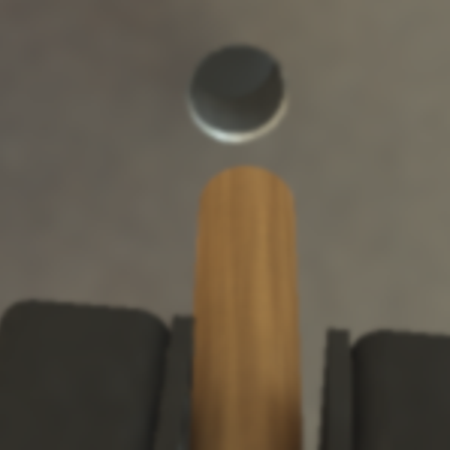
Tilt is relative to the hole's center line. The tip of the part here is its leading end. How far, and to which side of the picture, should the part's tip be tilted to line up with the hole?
7° to the left
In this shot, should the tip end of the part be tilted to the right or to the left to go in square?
It should be tilted to the left.
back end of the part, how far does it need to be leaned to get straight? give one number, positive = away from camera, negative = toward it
-5°
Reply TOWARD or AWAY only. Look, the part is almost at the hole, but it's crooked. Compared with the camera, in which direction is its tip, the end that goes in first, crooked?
TOWARD
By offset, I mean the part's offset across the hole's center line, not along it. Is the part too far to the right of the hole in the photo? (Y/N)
N
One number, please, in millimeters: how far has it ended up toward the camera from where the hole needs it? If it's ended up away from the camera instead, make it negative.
-4.0 mm
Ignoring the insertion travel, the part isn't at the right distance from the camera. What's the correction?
Bring it closer to the camera.
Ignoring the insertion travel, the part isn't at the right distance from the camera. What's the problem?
It's too far from the camera.
